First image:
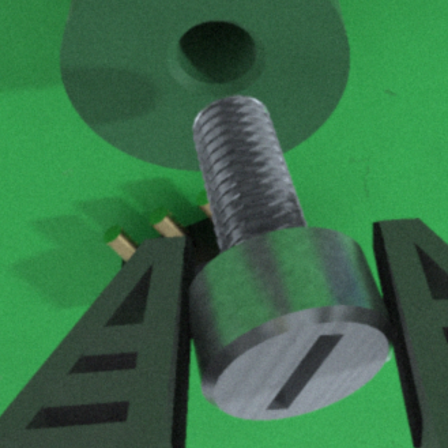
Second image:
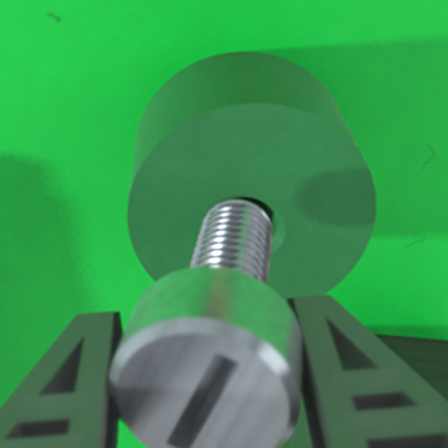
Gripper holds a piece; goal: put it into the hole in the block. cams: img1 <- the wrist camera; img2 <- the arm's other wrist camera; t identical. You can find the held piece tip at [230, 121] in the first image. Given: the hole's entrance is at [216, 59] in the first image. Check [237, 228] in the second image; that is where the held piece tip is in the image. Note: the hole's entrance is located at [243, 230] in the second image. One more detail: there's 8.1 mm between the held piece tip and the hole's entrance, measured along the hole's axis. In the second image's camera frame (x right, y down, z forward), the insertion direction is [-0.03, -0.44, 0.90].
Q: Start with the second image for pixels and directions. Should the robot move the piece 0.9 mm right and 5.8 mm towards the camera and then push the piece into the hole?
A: Not yet. That move goes the wrong way. Tilt the piece's tail end 10° right and 4° away from the camera, pivoting on its tip. Shift the piece 0.9 mm right and 5.8 mm away from the camera. Then guide it straight in.
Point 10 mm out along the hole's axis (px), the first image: [217, 102]
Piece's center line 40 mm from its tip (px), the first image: [301, 368]
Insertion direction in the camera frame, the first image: [-0.08, -0.62, 0.78]
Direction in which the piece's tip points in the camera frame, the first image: [-0.25, -0.64, 0.73]
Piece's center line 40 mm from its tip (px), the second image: [202, 401]
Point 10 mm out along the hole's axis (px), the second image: [248, 263]
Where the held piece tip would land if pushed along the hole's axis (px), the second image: [234, 204]
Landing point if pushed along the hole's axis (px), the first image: [229, 86]

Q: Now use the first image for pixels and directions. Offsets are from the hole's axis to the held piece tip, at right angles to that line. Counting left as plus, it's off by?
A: -1.8 mm
